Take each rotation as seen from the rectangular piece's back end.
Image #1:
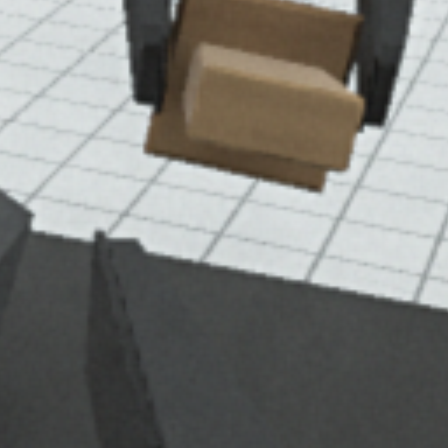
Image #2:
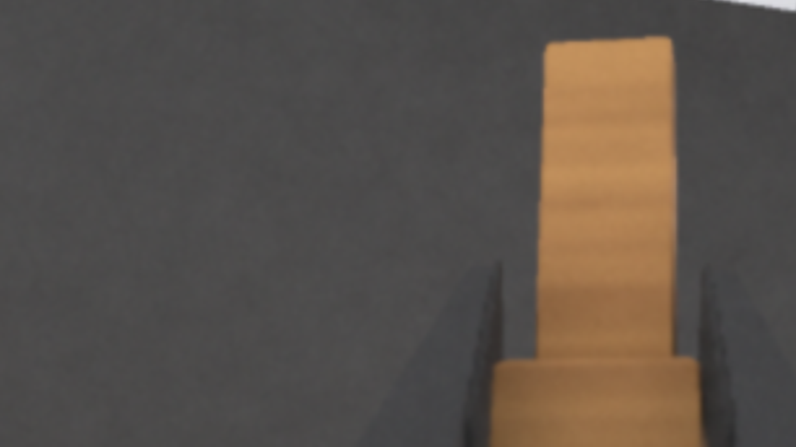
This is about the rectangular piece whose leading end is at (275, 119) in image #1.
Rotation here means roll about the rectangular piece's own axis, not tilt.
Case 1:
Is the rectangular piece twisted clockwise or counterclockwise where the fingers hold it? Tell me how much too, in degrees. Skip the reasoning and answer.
7° counterclockwise
